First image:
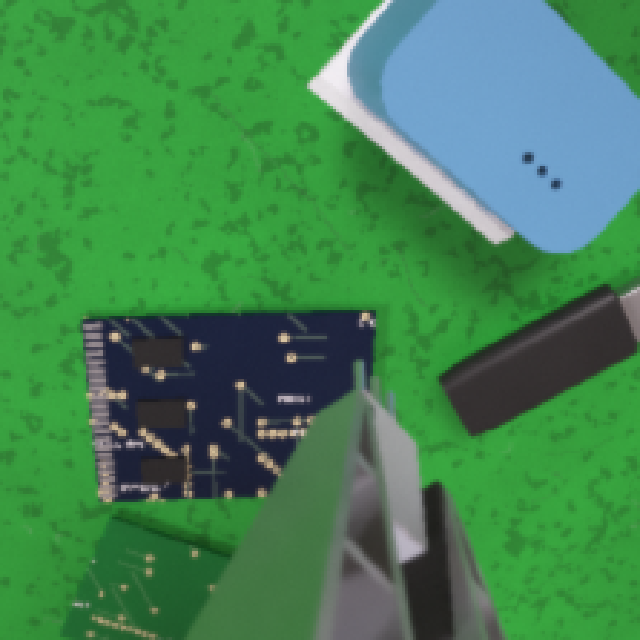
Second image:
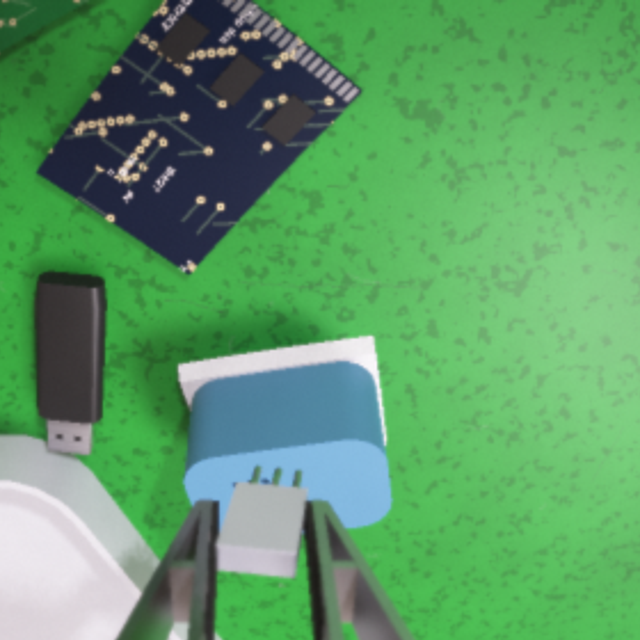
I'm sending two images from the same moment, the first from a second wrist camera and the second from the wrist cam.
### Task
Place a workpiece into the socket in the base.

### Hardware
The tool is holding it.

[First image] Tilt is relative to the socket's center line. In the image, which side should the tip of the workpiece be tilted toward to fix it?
Left

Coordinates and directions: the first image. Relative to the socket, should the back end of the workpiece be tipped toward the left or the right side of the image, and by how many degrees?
Toward the right side, 10 degrees

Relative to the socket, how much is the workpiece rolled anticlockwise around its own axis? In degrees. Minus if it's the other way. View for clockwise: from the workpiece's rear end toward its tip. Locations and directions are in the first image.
-12

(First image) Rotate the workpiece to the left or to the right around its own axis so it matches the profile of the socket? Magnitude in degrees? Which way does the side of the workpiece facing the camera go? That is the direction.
left, 12°

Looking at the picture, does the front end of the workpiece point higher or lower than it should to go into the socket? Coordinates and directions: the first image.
higher

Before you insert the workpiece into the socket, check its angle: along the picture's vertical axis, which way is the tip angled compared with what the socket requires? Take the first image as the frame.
Up

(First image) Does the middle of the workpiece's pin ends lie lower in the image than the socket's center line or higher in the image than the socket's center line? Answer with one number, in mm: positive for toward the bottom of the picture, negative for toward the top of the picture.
20.6
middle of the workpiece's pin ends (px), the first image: (374, 379)
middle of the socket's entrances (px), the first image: (543, 172)
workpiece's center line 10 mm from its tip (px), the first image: (377, 430)
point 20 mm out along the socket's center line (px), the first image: (590, 198)
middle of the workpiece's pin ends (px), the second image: (278, 470)
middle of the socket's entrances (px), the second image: (250, 483)
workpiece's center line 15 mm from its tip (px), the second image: (267, 516)
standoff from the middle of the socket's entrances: 34.7 mm
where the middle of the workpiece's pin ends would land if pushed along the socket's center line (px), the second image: (276, 346)
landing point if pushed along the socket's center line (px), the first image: (330, 299)
